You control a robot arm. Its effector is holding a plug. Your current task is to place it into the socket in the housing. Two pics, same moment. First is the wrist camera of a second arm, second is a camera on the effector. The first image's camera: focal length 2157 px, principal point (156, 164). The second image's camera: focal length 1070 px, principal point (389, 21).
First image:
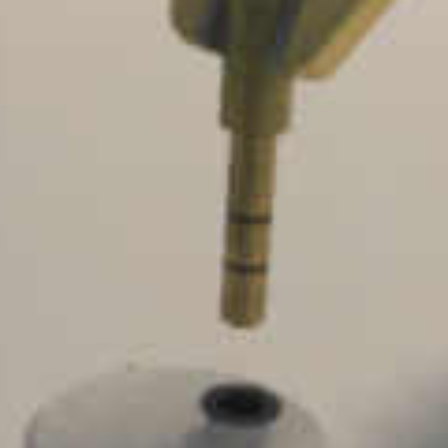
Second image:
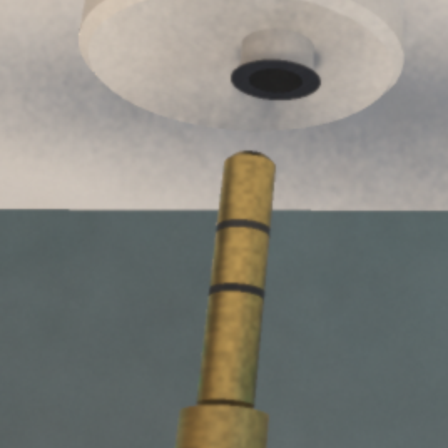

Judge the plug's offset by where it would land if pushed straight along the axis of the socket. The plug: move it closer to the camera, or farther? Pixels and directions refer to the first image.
Closer

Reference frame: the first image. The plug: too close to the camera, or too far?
Too far
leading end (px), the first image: (242, 321)
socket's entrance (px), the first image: (240, 405)
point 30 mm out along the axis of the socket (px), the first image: (257, 213)
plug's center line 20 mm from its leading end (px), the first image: (250, 191)
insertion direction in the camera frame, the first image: [-0.06, 0.91, 0.42]
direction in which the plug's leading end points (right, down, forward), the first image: [-0.04, 0.92, 0.40]
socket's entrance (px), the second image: (275, 80)
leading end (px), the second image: (250, 157)
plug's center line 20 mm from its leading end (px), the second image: (233, 321)
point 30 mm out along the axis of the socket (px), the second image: (261, 311)
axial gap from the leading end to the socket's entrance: 12 mm
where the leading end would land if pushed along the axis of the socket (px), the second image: (257, 73)
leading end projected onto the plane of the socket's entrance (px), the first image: (235, 394)

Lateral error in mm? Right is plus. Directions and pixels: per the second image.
-2 mm

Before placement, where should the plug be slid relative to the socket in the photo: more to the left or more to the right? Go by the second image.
It should be slid more to the right.
